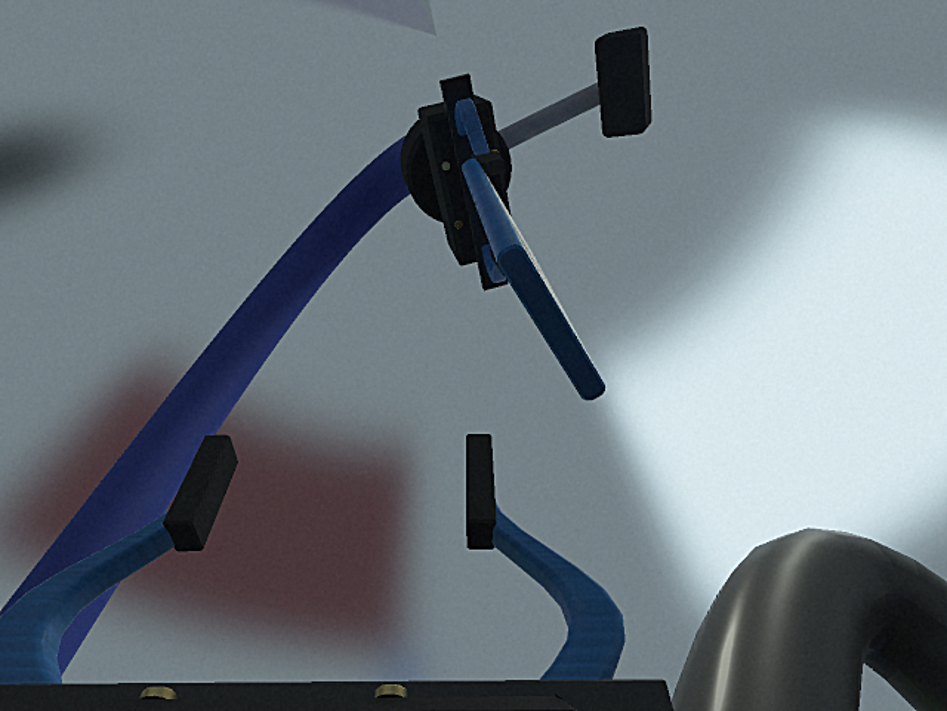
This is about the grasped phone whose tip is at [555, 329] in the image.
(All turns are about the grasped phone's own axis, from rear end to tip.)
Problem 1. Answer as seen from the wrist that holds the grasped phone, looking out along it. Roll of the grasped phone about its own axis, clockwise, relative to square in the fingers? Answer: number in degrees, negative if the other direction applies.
19.9

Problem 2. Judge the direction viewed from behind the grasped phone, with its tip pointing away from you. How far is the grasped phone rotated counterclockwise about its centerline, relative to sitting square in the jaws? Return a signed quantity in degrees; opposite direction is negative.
-19.9

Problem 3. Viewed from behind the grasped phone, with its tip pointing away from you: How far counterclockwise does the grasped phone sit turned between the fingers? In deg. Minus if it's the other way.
-19.9

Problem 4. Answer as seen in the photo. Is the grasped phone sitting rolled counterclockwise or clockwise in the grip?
counterclockwise
